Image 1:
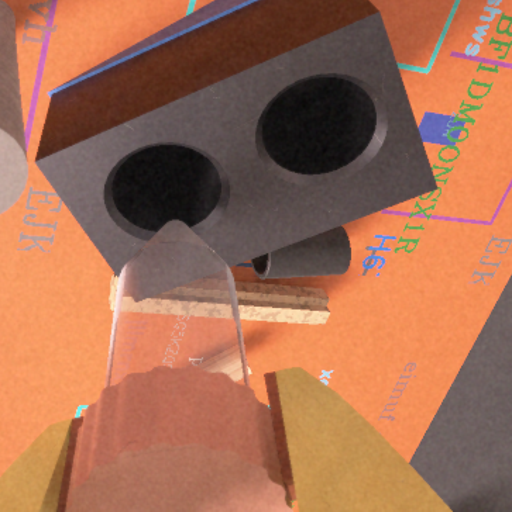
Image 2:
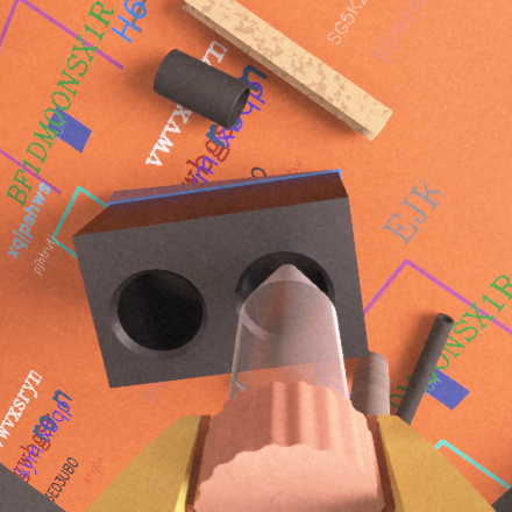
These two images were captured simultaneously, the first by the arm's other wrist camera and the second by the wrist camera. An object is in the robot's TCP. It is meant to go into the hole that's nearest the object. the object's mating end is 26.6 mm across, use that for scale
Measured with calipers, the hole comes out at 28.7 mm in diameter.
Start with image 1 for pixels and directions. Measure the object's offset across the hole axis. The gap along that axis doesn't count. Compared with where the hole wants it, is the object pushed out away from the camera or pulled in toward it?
Pushed out

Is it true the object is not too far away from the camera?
No

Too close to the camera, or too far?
Too far.

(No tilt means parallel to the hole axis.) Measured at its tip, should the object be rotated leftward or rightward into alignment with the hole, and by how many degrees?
Leftward, 2°

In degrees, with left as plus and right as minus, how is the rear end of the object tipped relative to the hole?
+2°

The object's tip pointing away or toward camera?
away

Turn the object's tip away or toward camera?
toward

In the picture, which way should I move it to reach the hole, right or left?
left

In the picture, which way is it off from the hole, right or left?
right

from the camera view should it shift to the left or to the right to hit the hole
to the left
